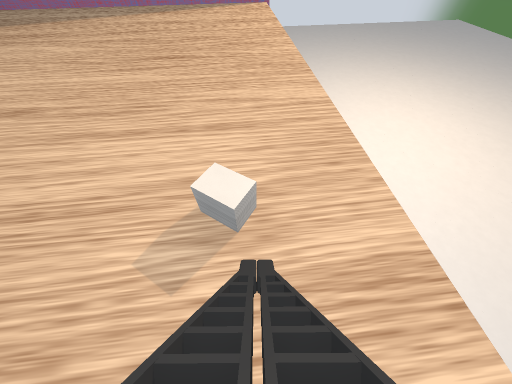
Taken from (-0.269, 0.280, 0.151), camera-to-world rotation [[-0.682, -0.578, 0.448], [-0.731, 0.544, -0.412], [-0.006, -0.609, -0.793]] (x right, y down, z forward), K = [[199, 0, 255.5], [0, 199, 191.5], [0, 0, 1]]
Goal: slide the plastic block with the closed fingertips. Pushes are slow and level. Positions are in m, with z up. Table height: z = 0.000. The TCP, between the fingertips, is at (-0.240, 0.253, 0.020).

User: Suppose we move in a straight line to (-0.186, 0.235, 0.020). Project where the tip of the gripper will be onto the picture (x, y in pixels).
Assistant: (226, 200)

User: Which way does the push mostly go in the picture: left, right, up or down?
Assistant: up

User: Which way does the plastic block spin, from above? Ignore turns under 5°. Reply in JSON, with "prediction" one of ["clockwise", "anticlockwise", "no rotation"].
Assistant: {"prediction": "no rotation"}
